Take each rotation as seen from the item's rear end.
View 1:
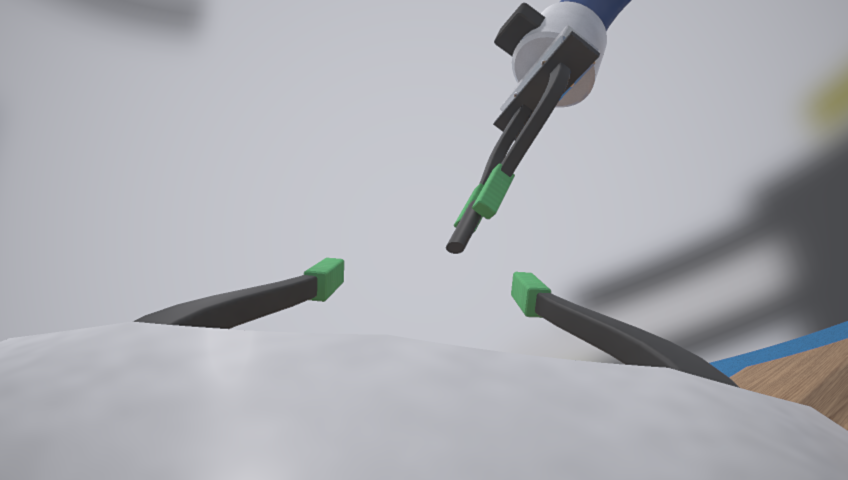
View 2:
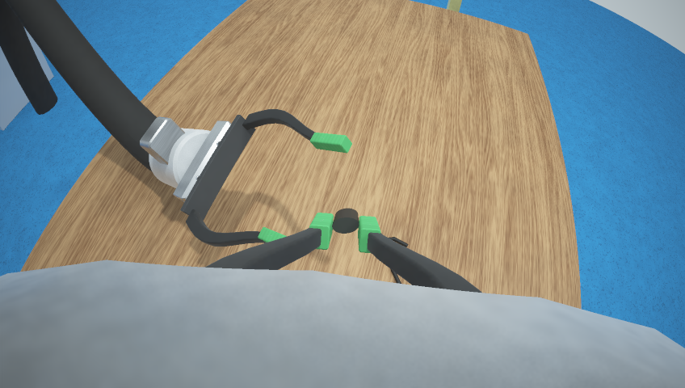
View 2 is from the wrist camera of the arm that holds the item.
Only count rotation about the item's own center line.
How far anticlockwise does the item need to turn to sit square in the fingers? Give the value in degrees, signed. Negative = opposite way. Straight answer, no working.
-10
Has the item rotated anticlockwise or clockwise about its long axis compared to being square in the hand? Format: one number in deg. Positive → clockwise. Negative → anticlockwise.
-10
